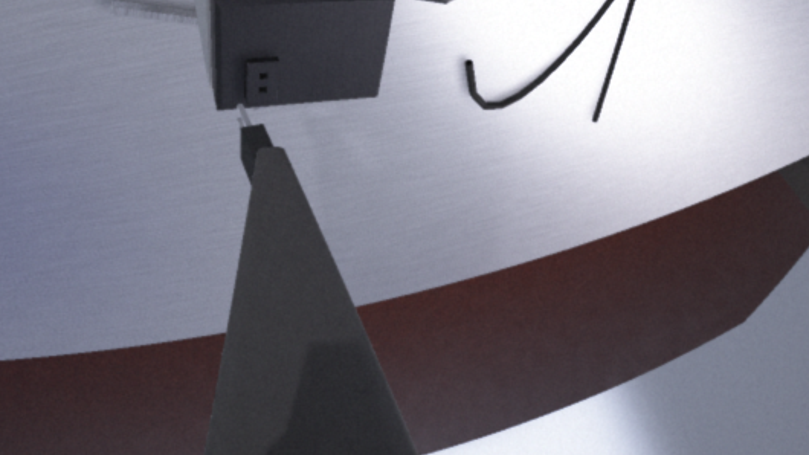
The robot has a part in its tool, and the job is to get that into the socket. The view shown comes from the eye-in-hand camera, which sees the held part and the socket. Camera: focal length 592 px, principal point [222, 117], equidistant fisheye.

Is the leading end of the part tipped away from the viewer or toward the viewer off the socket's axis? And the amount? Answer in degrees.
toward, 2°
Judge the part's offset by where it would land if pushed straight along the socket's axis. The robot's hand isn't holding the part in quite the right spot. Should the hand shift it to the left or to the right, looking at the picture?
It should shift it to the right.
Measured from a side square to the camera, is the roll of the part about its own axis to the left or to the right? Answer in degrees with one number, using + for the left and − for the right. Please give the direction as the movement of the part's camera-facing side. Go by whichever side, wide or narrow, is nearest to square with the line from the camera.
-18
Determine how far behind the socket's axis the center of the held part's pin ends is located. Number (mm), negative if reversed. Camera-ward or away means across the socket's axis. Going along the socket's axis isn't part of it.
-2.4
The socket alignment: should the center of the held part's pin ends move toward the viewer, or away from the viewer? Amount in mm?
away, 2.4 mm
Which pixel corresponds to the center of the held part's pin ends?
[239, 112]
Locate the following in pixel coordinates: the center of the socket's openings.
[262, 83]
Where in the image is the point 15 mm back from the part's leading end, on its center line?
[255, 149]
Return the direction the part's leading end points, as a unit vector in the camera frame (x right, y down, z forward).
[-0.25, -0.64, 0.73]
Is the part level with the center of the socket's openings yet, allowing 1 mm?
no
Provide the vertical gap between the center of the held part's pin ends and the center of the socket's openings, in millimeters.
13.2 mm
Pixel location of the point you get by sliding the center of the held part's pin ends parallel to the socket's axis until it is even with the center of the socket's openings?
[233, 84]
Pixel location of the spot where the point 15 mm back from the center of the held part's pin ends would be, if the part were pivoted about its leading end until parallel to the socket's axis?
[247, 149]
